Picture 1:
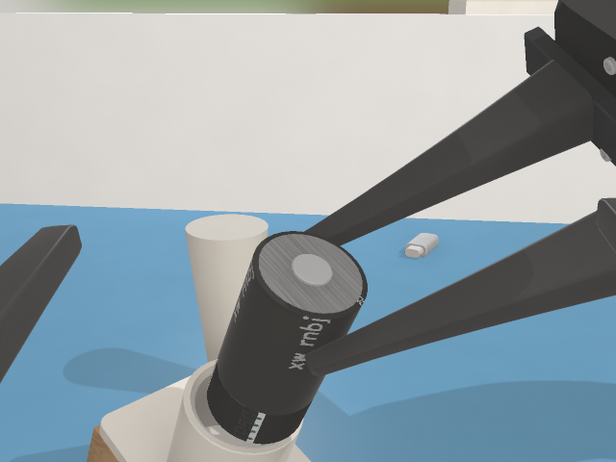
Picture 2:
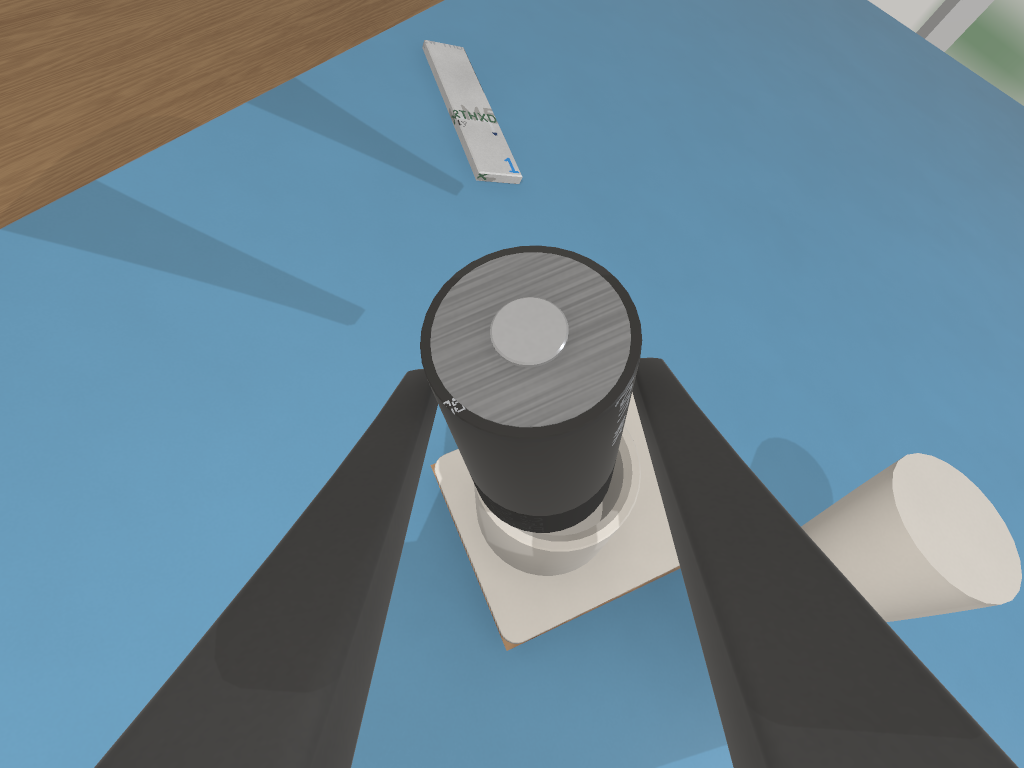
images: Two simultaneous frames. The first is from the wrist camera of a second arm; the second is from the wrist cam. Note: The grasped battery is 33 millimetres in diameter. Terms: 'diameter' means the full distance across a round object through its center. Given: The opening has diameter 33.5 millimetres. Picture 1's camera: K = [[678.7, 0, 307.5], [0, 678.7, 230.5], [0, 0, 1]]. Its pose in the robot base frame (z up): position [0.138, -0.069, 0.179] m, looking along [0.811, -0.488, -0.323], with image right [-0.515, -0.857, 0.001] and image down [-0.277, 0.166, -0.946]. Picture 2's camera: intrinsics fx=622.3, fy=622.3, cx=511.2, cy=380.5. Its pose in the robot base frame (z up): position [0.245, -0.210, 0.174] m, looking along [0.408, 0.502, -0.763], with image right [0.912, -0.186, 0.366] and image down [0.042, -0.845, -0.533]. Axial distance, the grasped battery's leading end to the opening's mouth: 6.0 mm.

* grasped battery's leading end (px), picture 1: [256, 399]
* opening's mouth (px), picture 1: [245, 401]
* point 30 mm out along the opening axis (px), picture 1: [265, 338]
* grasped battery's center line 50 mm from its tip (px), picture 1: [299, 298]
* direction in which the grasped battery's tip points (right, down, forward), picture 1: [-0.29, 0.73, 0.62]
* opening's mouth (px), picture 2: [557, 465]
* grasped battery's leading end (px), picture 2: [542, 463]
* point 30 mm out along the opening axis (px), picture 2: [571, 419]
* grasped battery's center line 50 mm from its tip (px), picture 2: [532, 367]
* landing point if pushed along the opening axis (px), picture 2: [540, 470]
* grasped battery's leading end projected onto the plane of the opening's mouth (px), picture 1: [252, 411]
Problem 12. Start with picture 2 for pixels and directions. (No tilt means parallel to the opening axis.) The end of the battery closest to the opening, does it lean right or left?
It leans right.
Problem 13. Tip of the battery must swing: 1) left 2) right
1
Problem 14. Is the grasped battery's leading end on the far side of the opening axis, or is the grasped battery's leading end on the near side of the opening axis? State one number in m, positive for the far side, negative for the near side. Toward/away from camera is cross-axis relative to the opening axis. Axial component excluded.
-0.0025
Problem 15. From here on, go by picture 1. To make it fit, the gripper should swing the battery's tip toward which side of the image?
Right
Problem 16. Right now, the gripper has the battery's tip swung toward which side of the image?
Left
